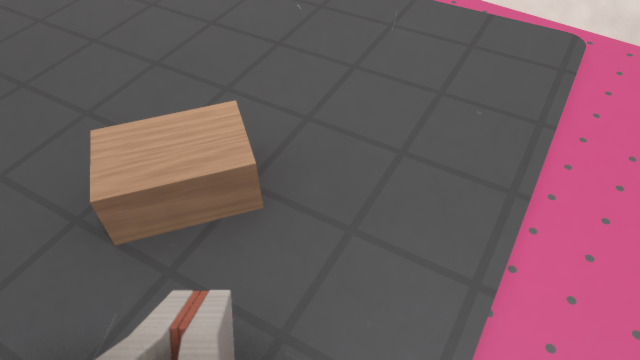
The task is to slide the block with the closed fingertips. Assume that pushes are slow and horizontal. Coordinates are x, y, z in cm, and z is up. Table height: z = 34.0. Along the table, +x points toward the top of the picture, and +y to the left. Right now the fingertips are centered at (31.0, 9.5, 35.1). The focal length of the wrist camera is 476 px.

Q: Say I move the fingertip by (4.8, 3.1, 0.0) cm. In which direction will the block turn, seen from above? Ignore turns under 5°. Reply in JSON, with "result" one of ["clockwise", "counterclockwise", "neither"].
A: {"result": "clockwise"}

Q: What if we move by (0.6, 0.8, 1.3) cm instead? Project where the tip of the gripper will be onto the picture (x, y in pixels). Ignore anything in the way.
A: (166, 284)

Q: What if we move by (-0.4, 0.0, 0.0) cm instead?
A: (200, 343)

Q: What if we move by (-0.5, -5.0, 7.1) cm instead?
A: (418, 158)

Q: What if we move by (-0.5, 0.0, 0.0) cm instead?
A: (200, 343)

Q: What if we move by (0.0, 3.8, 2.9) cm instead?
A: (17, 274)
